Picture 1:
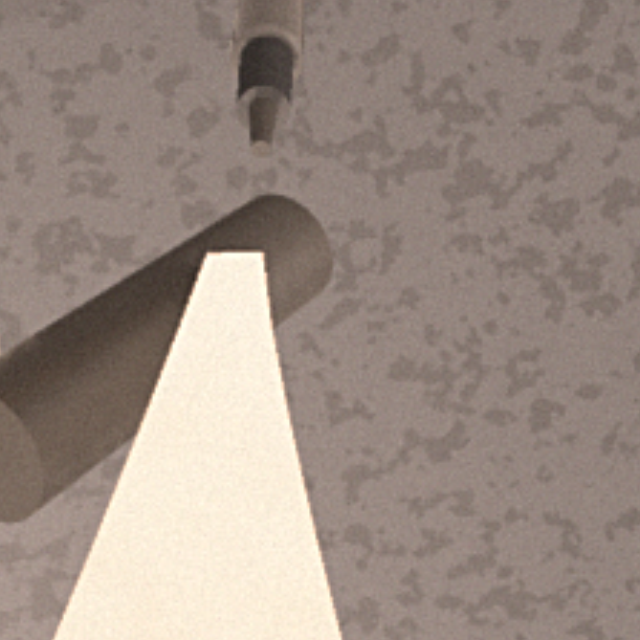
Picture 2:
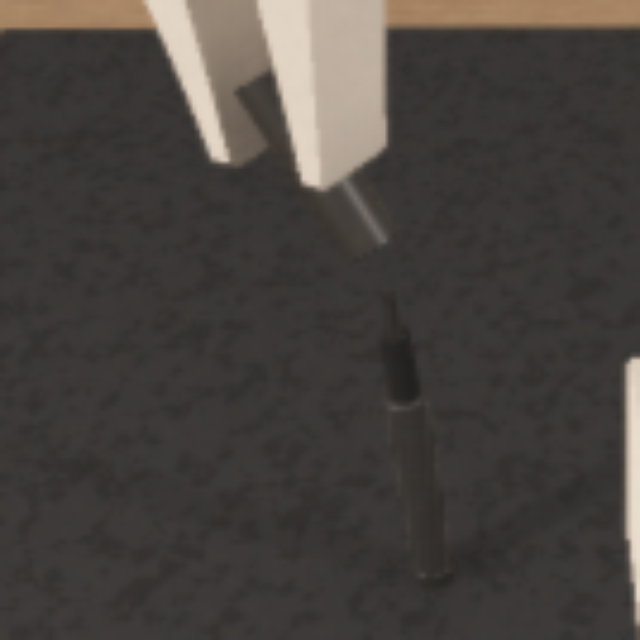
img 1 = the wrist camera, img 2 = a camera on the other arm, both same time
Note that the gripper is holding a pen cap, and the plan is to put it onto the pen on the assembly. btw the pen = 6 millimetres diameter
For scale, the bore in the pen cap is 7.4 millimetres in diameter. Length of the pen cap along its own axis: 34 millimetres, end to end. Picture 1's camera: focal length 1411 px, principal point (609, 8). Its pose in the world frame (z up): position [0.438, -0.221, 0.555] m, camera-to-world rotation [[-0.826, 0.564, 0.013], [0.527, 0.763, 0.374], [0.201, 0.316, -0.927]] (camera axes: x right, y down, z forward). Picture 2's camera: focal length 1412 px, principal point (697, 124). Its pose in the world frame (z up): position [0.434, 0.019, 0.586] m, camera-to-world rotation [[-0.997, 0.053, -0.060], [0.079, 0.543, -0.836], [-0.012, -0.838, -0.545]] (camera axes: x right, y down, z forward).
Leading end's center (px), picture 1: (285, 247)
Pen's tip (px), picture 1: (260, 149)
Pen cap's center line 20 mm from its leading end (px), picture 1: (129, 354)
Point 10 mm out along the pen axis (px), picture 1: (257, 194)
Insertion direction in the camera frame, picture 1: [-0.20, -0.32, 0.93]
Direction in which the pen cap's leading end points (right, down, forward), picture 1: [0.39, -0.26, 0.88]
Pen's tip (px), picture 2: (387, 291)
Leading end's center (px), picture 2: (373, 247)
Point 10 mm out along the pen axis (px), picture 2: (379, 246)
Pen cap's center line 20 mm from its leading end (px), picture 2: (308, 147)
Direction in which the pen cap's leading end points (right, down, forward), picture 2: [0.49, 0.85, 0.19]
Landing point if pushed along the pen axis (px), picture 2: (383, 307)
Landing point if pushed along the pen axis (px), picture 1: (287, 183)

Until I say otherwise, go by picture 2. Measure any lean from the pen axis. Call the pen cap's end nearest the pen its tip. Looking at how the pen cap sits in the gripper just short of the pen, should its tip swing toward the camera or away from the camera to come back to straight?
Its tip should swing 27° away from the camera.

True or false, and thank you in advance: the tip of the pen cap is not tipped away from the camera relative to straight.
True

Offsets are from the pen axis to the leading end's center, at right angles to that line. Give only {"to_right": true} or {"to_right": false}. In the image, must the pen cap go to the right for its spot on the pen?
{"to_right": true}

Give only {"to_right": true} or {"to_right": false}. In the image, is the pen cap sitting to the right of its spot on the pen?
{"to_right": false}

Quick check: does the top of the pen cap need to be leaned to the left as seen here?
No.

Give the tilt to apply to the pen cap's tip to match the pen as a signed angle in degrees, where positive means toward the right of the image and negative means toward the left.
-22°

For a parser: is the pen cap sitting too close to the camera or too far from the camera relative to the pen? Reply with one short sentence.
It is too close to the camera.

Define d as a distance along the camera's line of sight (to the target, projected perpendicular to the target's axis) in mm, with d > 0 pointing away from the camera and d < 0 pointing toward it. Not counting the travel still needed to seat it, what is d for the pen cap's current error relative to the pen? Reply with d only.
-4.3

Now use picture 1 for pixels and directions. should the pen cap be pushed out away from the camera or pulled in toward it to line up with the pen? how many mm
pulled in toward the camera, 3.5 mm
